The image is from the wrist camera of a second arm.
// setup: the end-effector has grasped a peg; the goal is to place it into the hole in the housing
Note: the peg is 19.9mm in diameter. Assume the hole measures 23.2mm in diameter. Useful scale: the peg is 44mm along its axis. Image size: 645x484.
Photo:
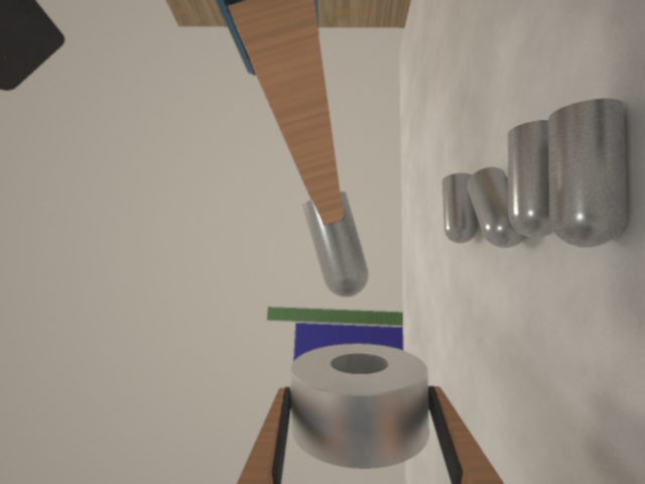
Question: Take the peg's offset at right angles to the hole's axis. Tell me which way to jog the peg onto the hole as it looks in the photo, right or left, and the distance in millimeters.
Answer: Right, 2 millimeters
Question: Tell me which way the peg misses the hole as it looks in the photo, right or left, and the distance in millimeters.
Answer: Left, 2 millimeters
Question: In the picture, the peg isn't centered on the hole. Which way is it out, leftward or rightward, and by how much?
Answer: Leftward, 2 mm
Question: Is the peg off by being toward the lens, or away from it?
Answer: Away from the lens, 14 mm.
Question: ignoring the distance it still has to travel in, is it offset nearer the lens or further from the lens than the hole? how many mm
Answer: further from the lens, 14 mm
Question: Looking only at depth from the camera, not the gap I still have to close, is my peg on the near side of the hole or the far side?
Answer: It's on the far side.
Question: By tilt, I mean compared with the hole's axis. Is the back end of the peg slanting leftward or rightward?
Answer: It slants leftward.
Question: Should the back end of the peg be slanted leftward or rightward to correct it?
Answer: It should be slanted rightward.
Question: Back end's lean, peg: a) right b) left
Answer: b
